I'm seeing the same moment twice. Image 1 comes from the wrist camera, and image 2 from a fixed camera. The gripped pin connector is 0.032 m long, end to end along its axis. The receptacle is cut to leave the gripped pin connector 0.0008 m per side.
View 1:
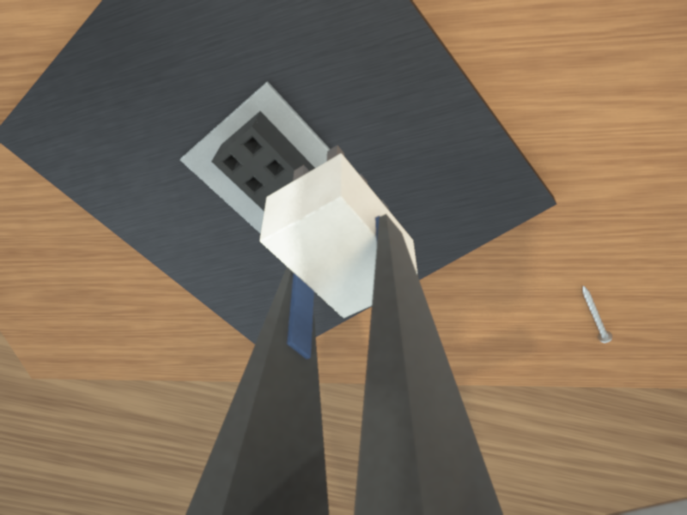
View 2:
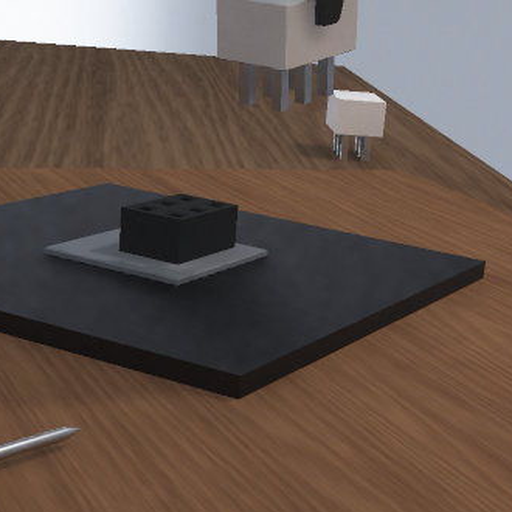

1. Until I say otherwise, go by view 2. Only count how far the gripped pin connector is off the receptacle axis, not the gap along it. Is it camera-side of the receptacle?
Yes.
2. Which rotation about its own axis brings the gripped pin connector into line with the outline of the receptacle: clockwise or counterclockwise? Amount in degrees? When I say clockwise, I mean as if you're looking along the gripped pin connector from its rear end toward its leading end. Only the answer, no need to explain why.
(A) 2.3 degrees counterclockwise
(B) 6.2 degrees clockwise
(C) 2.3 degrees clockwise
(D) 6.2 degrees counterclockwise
D
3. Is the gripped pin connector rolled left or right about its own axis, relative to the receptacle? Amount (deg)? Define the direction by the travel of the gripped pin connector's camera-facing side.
6.2 degrees left
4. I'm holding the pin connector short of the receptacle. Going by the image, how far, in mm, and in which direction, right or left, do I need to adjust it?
31.1 mm, left
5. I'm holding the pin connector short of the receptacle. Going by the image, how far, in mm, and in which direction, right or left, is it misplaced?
31.1 mm, right
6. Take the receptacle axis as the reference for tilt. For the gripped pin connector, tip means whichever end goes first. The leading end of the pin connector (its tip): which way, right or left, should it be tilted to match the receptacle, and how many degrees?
Left, 4.2°
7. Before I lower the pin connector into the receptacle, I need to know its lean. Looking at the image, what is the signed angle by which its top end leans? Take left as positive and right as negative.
4.2°
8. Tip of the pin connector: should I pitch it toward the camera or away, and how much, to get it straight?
Toward, 7.0°
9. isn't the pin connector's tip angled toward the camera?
no
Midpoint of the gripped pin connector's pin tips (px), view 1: [342, 189]
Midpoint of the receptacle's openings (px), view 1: [264, 177]
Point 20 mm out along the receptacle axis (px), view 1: [252, 204]
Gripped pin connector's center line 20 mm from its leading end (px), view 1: [342, 233]
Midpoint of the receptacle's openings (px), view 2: [180, 206]
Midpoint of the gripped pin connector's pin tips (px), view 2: [286, 99]
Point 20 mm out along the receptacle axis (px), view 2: [184, 146]
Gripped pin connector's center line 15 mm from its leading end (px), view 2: [287, 49]
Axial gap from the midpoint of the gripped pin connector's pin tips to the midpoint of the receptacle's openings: 41.4 mm
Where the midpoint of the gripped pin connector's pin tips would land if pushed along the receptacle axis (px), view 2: [275, 231]
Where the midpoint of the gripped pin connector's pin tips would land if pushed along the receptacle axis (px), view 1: [353, 130]
